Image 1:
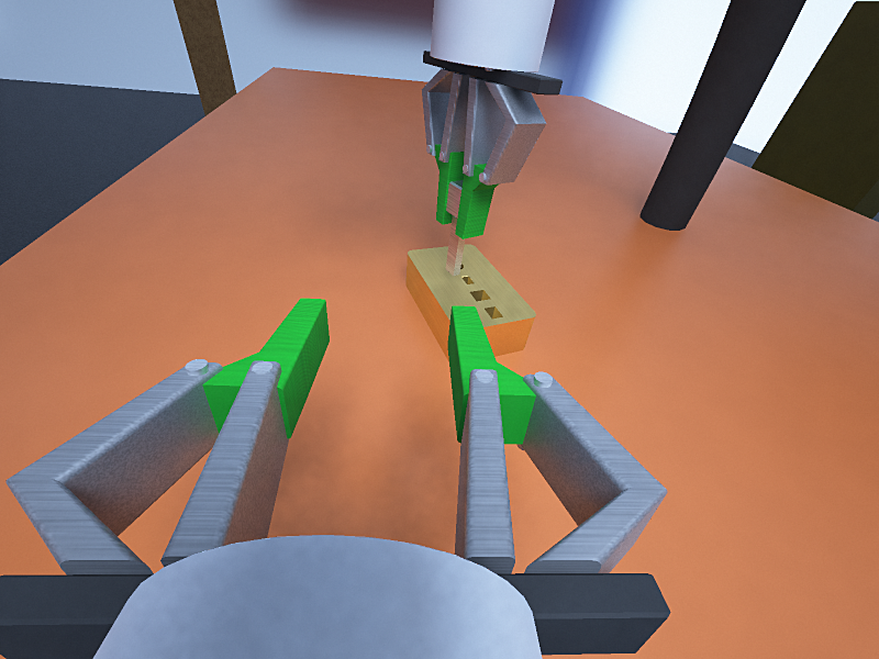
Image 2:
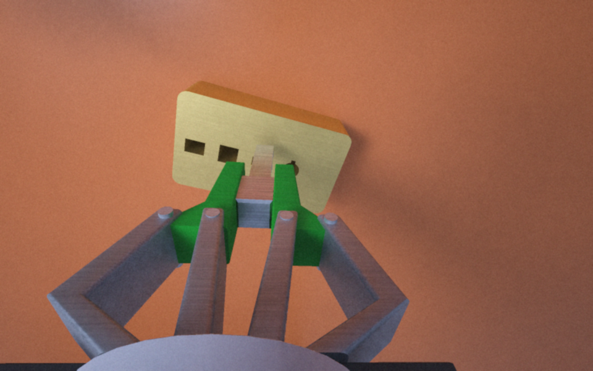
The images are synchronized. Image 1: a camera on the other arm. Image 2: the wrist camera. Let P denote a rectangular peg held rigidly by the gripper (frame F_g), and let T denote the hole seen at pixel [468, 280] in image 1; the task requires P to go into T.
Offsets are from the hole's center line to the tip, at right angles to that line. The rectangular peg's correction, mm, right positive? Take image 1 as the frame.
13 mm

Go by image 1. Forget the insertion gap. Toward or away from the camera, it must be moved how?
Away from the camera

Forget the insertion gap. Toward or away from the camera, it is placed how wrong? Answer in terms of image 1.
Too much toward the camera

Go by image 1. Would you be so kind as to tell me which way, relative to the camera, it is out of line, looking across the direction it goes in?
Toward the camera

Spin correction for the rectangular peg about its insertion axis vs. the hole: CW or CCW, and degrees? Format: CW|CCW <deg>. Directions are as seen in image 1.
CW 12

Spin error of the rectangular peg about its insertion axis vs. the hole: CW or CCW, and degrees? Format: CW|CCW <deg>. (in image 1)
CCW 12
